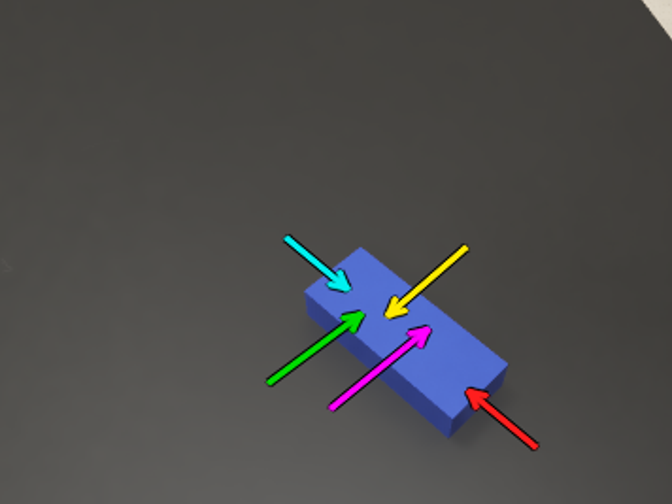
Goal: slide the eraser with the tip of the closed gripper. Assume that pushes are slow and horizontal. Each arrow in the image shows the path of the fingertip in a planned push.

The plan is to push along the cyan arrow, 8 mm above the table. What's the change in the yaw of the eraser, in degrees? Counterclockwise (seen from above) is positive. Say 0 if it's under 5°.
0
